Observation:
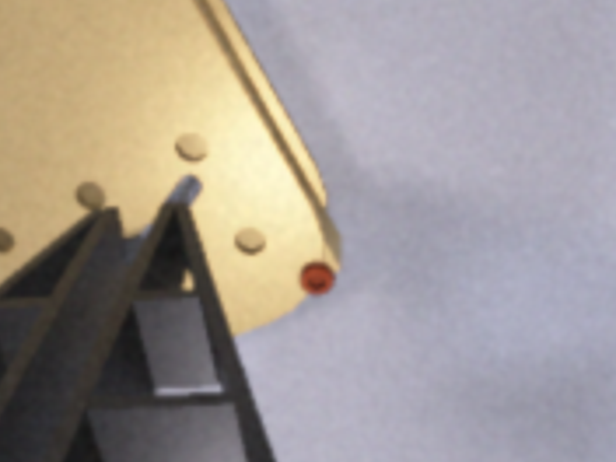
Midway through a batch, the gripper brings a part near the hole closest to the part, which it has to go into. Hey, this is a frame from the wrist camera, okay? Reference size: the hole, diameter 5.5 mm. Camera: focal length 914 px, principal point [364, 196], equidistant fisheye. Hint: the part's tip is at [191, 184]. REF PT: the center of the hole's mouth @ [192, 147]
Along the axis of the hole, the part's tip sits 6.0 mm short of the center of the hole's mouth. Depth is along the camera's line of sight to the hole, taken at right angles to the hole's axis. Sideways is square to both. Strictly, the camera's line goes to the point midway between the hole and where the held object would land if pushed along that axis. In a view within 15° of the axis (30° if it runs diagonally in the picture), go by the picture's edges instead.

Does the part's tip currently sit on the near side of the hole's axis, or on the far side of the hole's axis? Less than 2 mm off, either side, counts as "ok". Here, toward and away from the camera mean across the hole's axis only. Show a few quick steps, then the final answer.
Tip at [191, 184], hole at [192, 147]
Gap along the axis ≈ 6.0 mm
Pushed straight in, it lands at [197, 167]
Its miss has a component of 16.8 px to the far side
Scale that way ≈ 5.5 px/mm
Offset = 16.8 / 5.5 = 3.1 mm
Answer: far side
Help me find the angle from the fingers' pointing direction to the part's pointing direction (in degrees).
8
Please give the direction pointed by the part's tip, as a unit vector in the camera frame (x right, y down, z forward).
[0.14, -0.45, 0.88]
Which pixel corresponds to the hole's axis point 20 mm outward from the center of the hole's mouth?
[169, 208]
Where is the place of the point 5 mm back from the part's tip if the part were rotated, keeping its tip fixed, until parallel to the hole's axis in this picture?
[186, 199]
